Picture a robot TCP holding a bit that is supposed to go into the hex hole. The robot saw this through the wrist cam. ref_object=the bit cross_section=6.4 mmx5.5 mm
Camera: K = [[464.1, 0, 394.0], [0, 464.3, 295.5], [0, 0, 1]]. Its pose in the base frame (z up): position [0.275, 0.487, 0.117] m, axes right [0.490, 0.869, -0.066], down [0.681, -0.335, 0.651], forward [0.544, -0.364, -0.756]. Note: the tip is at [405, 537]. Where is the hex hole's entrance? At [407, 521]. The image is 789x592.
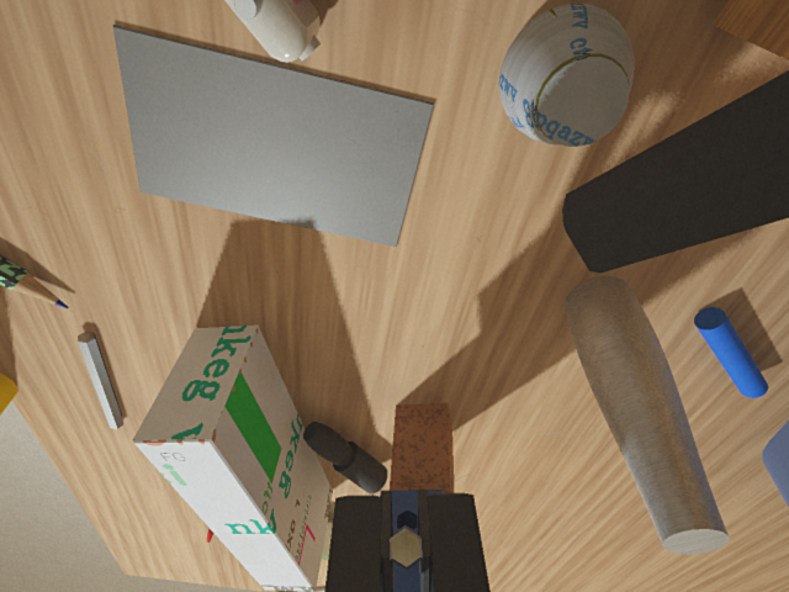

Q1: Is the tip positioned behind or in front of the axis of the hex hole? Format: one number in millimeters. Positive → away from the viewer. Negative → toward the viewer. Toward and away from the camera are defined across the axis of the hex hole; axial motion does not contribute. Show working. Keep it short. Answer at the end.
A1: Tip at [405, 537], hex hole at [407, 521]
Gap along the axis ≈ 1.2 mm
Pushed straight in, it lands at [406, 539]
Its miss has a component of 16.2 px toward the viewer
Scale that way ≈ 3.44 px/mm
Offset = 16.2 / 3.44 = 4.7 mm
So: -4.7
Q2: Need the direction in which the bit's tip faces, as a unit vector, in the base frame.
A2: [0.80, -0.46, -0.40]
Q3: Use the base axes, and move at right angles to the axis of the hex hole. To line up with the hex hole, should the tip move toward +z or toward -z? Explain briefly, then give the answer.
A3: Move to the right ≈ 1.9 mm, along [0.32, 0.87, -0.37]
Move away from the viewer ≈ 4.7 mm, along [-0.13, -0.35, -0.93]
z: 1.9 × -0.37 + 4.7 × -0.93 = -5.1 mm
So: -z
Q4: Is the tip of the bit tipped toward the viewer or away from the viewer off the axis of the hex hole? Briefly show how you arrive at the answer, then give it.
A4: Tip at [405, 537]
50 mm back along its center line: [405, 546]
If it were straight, that would be at [371, 440]
The difference has a component of 97.8 px toward the viewer
At about 4.57 px/mm, that's 97.8 / 4.57 = 21.4 mm
Its back end leans asin(21.4 / 50) = 25° that way, so its tip points away from the viewer
So: Away
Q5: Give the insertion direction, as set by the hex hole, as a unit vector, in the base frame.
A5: [0.94, -0.34, 0.00]
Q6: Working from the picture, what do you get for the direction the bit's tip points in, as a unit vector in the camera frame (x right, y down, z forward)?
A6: [0.02, 0.44, 0.90]
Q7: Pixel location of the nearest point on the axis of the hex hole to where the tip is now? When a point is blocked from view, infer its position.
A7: [406, 519]
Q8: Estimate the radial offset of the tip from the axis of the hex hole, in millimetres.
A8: 5.1
